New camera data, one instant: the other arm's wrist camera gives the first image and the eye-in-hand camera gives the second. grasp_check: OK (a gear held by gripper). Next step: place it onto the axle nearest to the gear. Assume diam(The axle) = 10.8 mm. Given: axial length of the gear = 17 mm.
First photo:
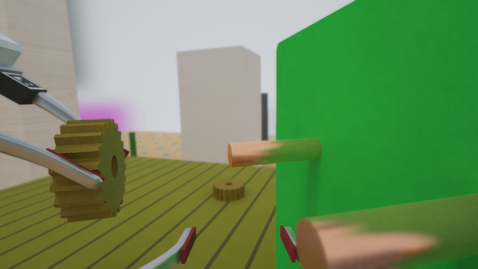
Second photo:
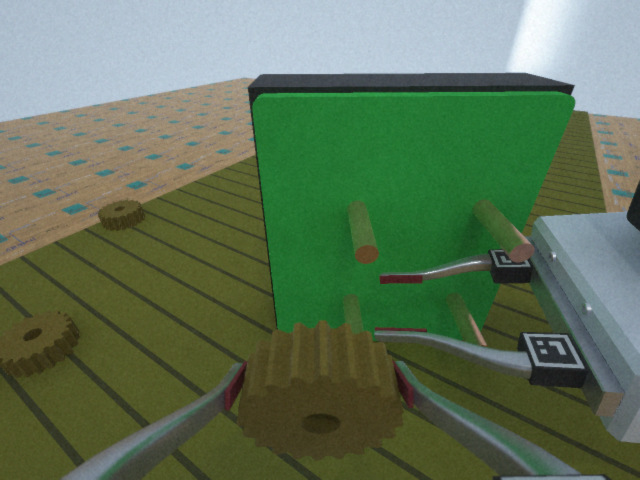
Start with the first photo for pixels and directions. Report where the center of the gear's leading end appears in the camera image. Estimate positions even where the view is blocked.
(114, 166)
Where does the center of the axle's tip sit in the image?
(229, 155)
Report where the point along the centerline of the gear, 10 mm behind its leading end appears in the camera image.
(92, 168)
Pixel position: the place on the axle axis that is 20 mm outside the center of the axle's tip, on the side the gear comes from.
(184, 158)
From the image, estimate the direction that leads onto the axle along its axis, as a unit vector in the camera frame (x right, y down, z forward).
[0.97, -0.06, 0.22]
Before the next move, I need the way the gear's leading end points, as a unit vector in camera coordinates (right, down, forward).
[0.97, -0.06, 0.22]
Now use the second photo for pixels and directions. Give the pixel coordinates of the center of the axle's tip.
(366, 254)
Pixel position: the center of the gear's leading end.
(319, 369)
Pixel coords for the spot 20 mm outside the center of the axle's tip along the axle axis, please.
(373, 284)
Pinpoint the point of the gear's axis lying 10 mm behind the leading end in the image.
(320, 399)
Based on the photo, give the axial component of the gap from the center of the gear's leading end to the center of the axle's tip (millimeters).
53
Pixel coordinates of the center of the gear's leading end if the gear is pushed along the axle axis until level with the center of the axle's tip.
(318, 266)
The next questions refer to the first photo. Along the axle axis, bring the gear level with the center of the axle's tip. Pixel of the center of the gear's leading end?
(222, 158)
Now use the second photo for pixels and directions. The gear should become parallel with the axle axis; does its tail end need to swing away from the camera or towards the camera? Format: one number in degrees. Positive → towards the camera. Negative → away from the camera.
0
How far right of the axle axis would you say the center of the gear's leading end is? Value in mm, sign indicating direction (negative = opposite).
-23
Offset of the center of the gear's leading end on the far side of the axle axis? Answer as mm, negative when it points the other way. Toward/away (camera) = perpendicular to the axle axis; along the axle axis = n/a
4
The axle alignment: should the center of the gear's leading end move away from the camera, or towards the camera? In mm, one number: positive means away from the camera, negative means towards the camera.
-4
